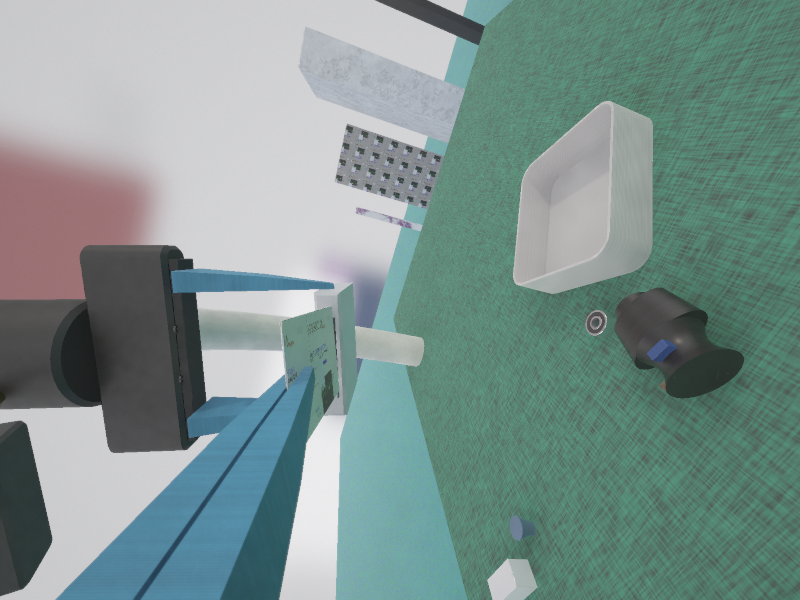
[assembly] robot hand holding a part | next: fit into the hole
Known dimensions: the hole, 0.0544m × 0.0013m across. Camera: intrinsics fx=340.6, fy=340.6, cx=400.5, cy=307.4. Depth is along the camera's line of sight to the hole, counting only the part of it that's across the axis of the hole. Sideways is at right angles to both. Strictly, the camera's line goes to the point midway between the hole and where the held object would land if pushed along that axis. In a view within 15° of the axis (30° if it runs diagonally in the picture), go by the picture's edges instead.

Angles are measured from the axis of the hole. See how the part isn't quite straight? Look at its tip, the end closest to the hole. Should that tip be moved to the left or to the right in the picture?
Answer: Left
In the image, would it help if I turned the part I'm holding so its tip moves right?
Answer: No
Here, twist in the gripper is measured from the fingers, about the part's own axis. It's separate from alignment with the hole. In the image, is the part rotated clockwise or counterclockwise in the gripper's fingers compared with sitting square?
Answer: counterclockwise
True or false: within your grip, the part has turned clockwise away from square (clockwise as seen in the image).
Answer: False
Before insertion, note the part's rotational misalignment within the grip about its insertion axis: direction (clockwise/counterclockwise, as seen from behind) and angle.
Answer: Counterclockwise, 3°
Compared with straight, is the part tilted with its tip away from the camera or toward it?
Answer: It's tilted with its tip away from the camera.
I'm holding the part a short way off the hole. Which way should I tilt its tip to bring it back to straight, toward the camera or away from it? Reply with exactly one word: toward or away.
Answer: toward
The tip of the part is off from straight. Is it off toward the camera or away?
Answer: away
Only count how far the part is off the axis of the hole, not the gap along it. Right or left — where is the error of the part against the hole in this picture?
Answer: Left
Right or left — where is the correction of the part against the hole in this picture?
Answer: Right
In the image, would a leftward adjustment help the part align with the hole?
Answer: No
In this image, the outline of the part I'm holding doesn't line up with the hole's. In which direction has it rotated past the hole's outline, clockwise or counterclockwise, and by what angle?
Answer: Counterclockwise, 3°.
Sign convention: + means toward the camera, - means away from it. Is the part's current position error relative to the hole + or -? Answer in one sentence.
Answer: The error is +.
